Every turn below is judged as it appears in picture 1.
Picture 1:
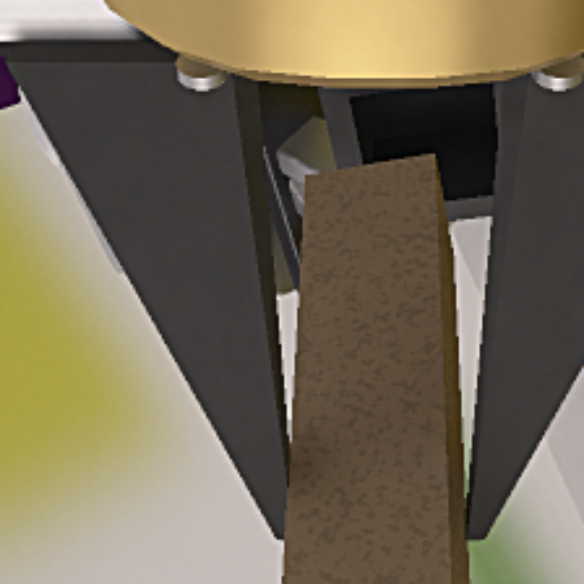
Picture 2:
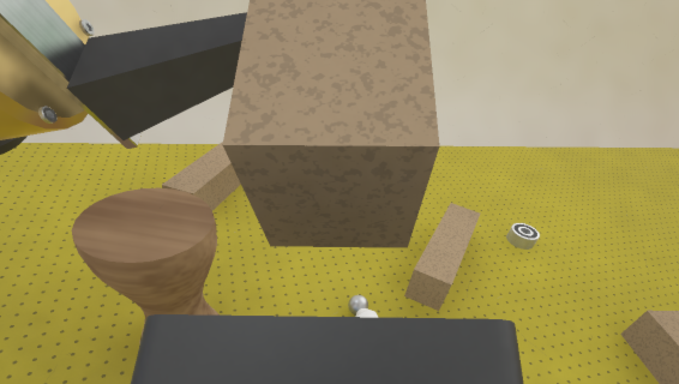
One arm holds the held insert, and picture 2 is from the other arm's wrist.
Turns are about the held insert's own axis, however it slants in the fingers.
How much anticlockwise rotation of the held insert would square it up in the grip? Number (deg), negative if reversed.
-11
